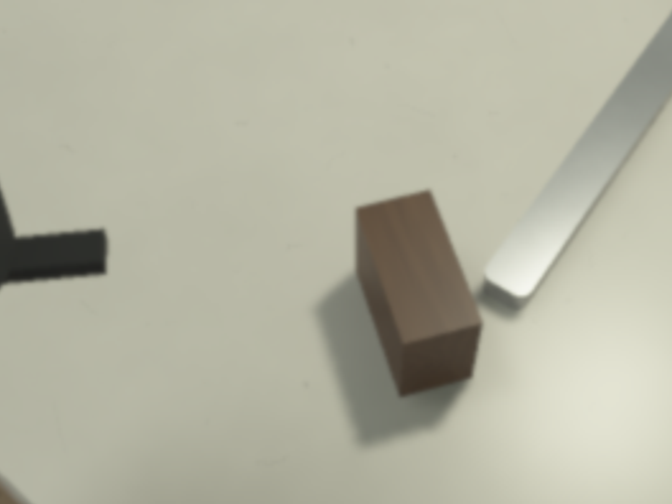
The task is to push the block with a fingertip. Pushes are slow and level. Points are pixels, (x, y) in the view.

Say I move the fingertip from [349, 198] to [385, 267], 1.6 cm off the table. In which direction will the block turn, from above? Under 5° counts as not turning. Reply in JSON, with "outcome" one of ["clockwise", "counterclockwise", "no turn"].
{"outcome": "no turn"}
